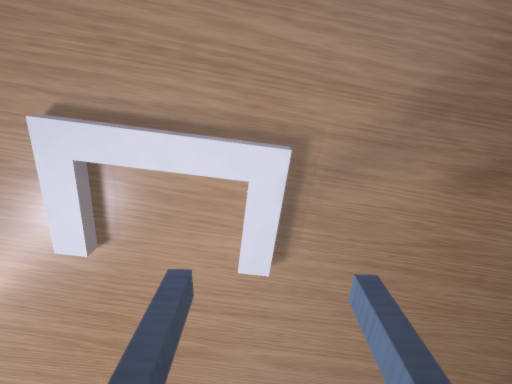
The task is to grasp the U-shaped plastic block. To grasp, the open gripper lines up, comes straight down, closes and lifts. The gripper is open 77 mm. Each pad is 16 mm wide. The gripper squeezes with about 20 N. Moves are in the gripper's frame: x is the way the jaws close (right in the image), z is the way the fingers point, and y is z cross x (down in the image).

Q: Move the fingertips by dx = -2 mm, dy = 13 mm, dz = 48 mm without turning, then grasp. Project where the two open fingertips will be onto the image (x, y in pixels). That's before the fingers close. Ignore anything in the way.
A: (208, 248) and (319, 251)

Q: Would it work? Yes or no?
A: No

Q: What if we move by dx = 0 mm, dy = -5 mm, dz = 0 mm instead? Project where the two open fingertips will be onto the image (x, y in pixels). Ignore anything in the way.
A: (192, 272) and (352, 277)

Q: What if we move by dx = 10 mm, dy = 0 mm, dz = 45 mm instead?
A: (225, 234) and (340, 237)

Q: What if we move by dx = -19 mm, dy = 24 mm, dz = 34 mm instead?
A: (180, 272) and (297, 276)

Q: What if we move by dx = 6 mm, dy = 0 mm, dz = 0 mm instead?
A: (205, 282) and (363, 286)

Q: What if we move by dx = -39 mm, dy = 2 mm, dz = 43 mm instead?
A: (150, 236) and (267, 239)

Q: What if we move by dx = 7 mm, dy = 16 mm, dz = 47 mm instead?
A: (221, 253) and (331, 256)

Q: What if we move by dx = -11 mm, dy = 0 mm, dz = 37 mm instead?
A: (189, 240) and (311, 243)

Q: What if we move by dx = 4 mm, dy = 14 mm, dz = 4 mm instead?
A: (204, 297) and (349, 301)
